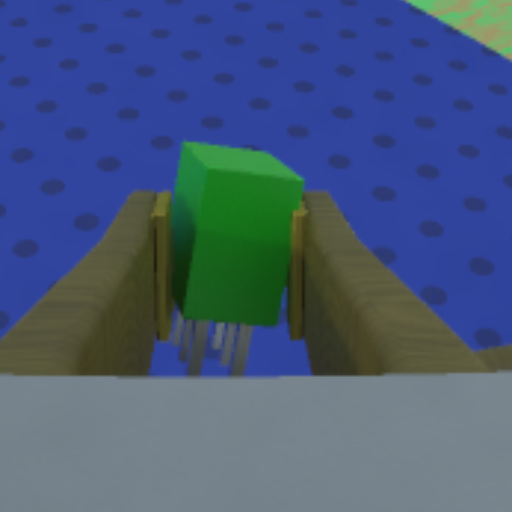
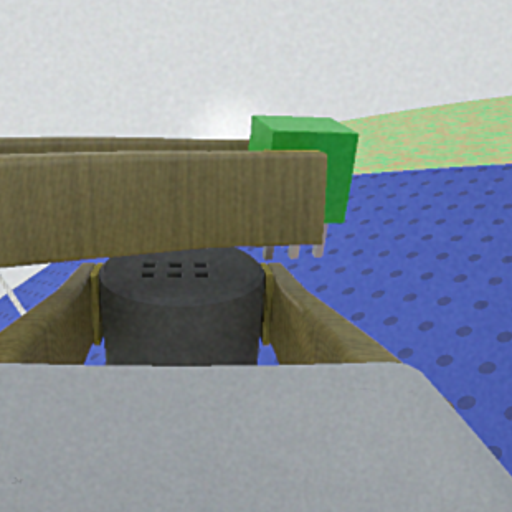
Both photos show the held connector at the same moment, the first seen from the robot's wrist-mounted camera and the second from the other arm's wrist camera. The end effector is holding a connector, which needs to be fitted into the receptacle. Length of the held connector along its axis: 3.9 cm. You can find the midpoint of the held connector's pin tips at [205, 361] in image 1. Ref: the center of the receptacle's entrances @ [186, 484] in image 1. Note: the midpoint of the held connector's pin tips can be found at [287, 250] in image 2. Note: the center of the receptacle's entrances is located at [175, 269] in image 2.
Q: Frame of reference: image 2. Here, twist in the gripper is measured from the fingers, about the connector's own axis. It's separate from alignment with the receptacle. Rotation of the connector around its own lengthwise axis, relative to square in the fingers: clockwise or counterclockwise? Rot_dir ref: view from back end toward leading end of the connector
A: counterclockwise
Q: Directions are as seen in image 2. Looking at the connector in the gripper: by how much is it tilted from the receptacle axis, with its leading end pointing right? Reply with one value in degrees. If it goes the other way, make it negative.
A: -3
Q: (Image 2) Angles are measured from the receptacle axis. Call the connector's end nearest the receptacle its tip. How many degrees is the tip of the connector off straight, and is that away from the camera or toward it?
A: 7°, away from the camera
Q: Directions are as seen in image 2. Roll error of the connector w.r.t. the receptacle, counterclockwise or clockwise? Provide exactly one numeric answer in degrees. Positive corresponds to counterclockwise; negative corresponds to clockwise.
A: +12
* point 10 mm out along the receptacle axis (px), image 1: [188, 429]
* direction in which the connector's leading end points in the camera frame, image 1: [-0.17, 0.96, 0.22]
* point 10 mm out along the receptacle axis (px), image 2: [174, 238]
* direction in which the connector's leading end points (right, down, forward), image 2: [-0.04, 0.86, 0.51]
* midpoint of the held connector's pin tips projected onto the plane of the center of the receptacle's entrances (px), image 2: [286, 272]
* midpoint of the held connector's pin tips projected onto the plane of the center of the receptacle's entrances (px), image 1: [203, 394]
